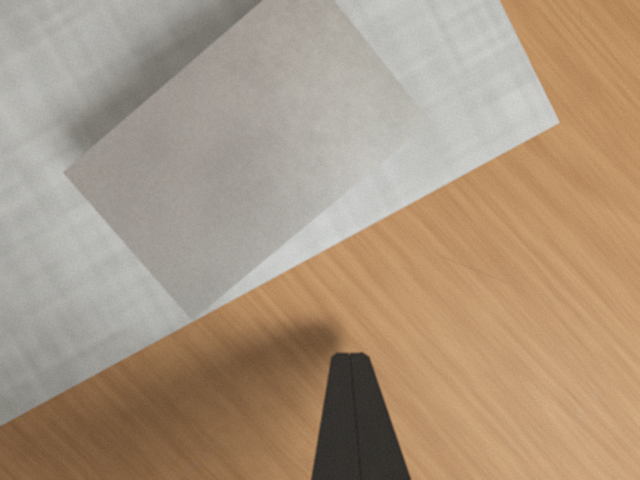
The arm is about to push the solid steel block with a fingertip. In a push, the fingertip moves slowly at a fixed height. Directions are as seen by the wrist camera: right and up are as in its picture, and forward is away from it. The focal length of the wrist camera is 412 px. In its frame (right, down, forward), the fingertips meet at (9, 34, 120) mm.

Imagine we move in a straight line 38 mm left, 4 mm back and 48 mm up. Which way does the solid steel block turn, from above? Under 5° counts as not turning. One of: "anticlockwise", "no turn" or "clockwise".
clockwise
